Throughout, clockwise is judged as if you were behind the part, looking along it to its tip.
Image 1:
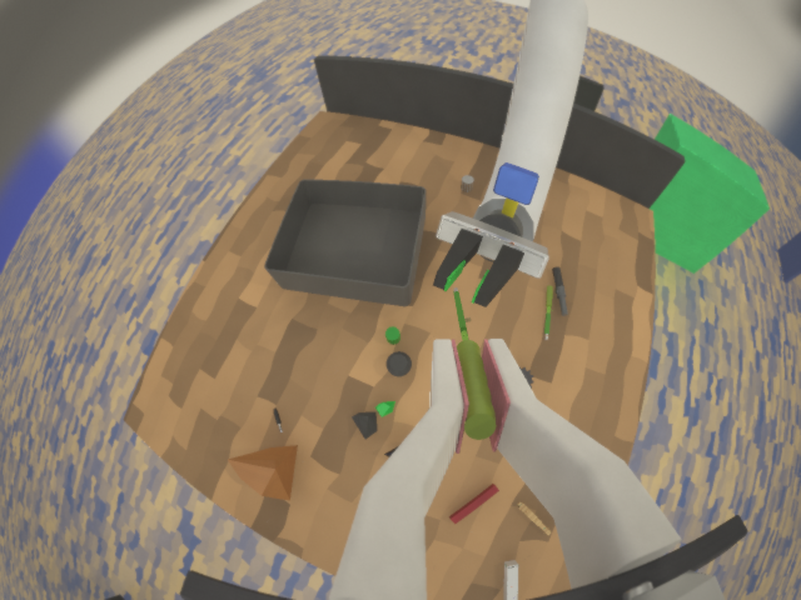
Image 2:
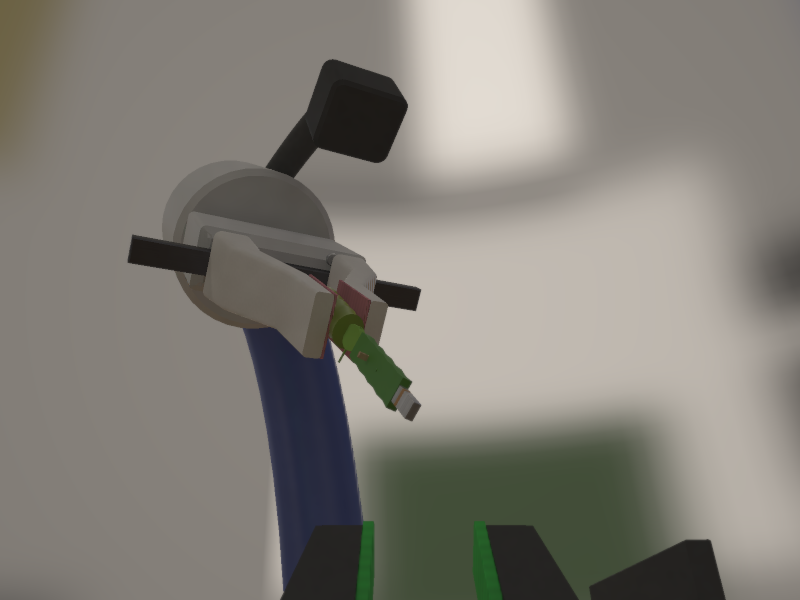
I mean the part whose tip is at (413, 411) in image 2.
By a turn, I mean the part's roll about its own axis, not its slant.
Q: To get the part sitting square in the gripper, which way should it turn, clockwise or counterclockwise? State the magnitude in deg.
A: Clockwise, 16°
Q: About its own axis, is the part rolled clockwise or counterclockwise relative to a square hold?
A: Counterclockwise
